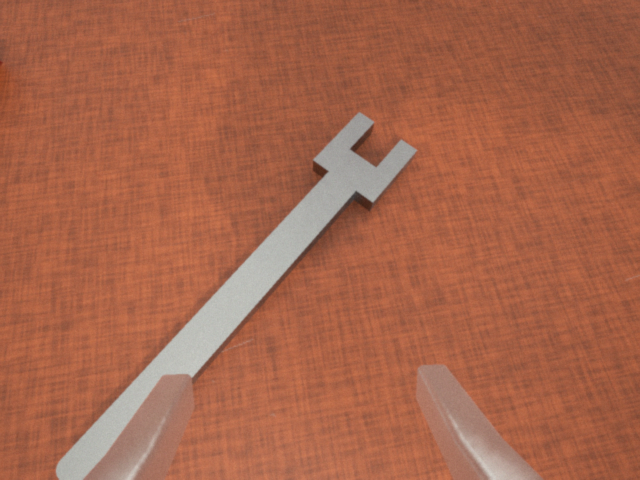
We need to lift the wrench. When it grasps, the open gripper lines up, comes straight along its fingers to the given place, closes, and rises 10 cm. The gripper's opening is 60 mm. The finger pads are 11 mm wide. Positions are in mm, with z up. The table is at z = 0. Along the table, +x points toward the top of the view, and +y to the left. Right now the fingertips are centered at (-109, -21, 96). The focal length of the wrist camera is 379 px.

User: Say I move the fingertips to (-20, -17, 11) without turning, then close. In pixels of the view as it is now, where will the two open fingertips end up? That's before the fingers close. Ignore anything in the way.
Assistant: (246, 217) and (353, 215)

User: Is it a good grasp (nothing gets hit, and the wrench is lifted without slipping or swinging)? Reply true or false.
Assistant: false

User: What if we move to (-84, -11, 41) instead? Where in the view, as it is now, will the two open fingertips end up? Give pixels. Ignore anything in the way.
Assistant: (211, 326) and (352, 321)

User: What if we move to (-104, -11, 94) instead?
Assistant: (160, 369) and (376, 361)

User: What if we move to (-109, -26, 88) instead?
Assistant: (218, 392) and (424, 383)

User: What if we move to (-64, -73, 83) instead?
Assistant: (372, 249) and (542, 245)

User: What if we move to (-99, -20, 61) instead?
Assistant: (219, 360) and (383, 354)

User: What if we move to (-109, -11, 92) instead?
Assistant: (159, 392) and (375, 383)

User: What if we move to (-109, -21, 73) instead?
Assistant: (213, 391) and (397, 384)

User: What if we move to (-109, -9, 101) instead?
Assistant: (138, 392) and (373, 383)
